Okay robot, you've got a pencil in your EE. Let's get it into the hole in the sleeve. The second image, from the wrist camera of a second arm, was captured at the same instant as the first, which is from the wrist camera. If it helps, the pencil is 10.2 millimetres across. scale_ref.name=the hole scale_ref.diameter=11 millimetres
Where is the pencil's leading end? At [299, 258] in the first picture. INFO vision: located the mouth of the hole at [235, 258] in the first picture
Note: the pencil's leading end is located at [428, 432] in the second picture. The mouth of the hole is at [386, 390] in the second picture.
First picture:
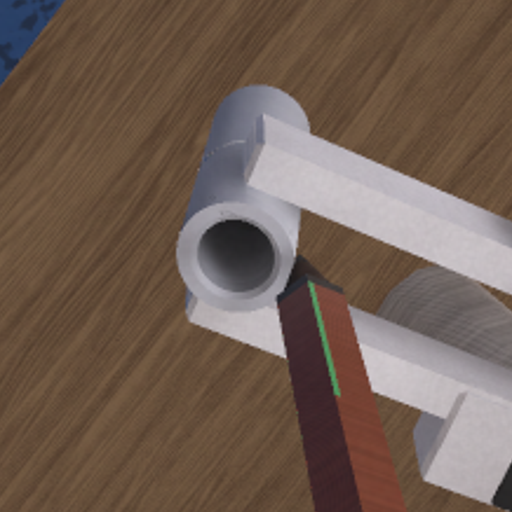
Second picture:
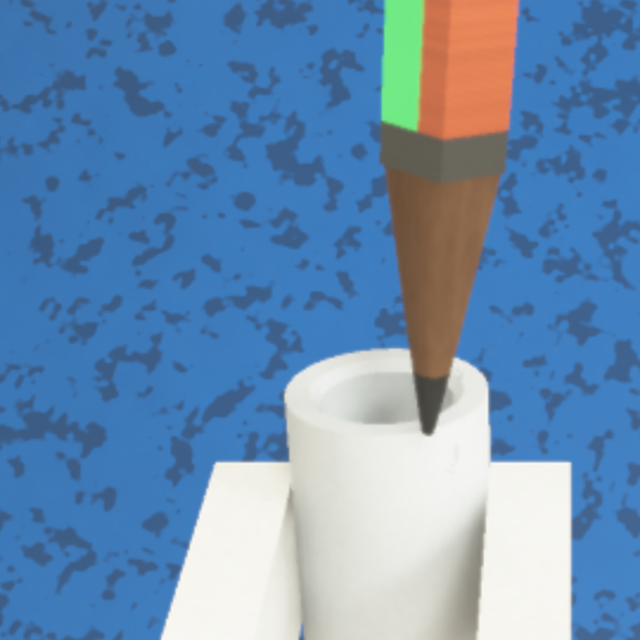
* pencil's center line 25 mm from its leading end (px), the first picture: [313, 314]
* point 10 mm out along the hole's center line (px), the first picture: [230, 283]
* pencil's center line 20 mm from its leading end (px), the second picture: [441, 196]
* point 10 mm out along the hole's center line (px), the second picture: [380, 276]
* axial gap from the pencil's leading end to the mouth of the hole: 0.2 mm
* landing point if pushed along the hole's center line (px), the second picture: [428, 435]
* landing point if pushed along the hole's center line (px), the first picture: [300, 257]
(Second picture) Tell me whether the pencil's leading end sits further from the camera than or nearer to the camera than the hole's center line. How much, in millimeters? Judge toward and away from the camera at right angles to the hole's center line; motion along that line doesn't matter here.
nearer, 8.5 mm
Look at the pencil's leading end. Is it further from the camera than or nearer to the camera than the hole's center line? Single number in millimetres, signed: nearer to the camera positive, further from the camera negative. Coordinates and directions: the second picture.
+8.5
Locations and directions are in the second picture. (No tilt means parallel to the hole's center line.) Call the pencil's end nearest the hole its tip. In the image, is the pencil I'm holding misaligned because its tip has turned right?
No
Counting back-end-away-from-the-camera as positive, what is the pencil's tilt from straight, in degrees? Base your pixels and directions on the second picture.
-5.1 degrees
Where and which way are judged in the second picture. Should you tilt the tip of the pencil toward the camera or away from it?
toward
